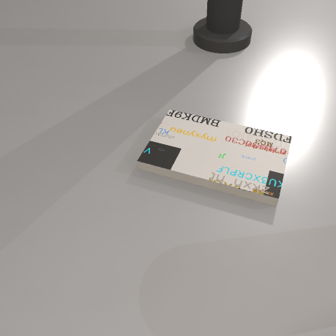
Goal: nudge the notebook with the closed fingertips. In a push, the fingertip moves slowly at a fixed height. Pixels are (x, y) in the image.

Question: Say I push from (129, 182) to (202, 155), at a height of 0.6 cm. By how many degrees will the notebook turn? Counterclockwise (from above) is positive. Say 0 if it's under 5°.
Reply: -16
